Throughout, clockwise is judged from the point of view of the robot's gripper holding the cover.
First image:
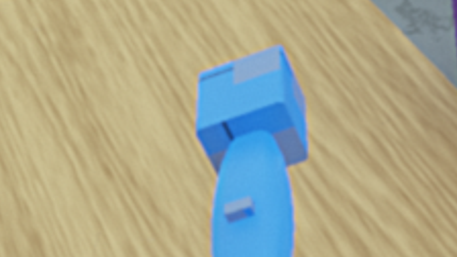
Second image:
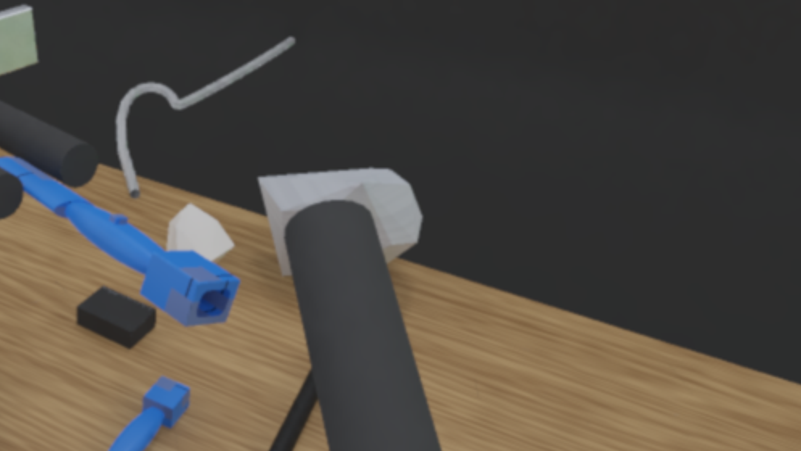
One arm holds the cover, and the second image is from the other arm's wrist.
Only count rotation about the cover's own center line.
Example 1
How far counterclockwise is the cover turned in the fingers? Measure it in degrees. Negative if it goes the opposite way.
+22
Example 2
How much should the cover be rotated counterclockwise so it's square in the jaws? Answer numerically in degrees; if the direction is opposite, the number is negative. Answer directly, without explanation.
-22
